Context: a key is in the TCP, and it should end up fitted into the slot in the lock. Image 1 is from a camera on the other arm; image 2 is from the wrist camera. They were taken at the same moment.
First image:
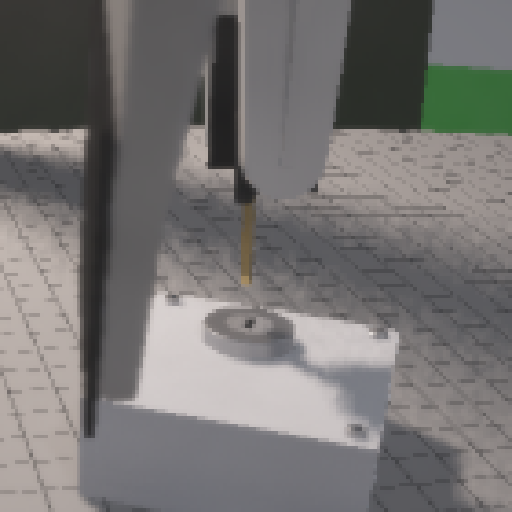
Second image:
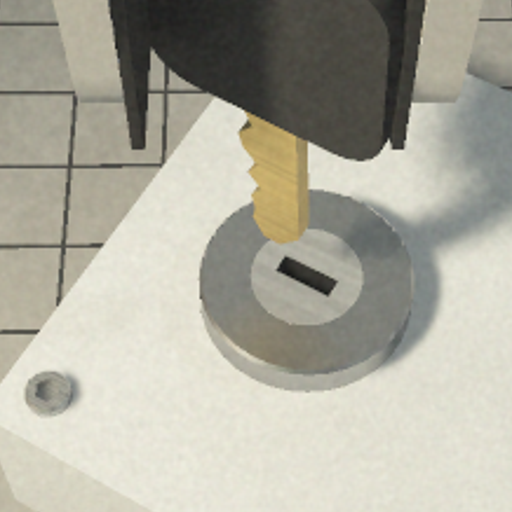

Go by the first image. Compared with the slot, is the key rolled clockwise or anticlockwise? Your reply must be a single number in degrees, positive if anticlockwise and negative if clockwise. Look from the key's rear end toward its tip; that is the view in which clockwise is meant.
-2

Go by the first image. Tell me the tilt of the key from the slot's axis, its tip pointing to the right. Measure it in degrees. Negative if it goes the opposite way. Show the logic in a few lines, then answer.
Tip at (247, 283)
20 mm back along its center line: (249, 208)
If it were straight, that would be at (253, 209)
The difference has a component of 4.0 px to the left
At about 3.99 px/mm, that's 4.0 / 3.99 = 1.0 mm
Its rear end leans asin(1.0 / 20) = 3° that way, so its tip points to the right
=> 3

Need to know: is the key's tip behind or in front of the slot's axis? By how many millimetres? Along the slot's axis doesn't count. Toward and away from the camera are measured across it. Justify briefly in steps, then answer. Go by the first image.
The first image: tip at (247, 283), slot at (249, 323)
The second image: tip at (277, 233), slot at (306, 276)
Let g be the gap along the axis, d the offset away from the first image's camera, and s the offset to the right in the first image
s ≈ -1.6 mm
In the first image it looks 10.1 mm out along the axis: 0.92 g + 0.38 d = 10.1
In the second image it looks -3.3 mm across the axis (right is positive): -0.95 d + 0.31 s = -3.3
Solving: g = 9.8 mm, d = 3.0 mm
=> behind, 3.0 mm

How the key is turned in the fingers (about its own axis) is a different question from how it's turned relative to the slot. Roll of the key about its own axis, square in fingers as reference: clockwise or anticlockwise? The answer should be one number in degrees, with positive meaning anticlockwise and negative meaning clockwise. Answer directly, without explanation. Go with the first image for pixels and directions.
-31
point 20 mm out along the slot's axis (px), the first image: (256, 250)
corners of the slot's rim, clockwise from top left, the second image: (285, 255), (338, 281), (328, 296), (275, 270)
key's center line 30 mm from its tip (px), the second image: (268, 61)
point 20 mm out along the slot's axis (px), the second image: (311, 174)
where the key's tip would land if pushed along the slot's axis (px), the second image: (276, 279)
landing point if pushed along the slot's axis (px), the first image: (244, 318)

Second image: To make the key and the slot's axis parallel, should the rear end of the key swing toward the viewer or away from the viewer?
away
